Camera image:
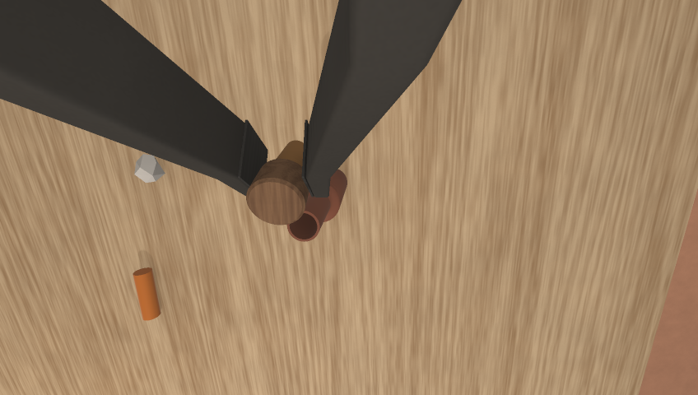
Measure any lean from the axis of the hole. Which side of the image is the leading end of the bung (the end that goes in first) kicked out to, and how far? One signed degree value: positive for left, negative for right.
3.2°
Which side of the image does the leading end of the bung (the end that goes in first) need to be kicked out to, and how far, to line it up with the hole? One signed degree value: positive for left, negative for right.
-3.2°
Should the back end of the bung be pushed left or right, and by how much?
Left, 3.2°
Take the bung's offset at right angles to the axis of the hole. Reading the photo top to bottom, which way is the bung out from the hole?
Toward the top
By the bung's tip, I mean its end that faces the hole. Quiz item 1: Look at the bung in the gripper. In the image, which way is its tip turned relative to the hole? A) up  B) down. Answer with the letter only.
A
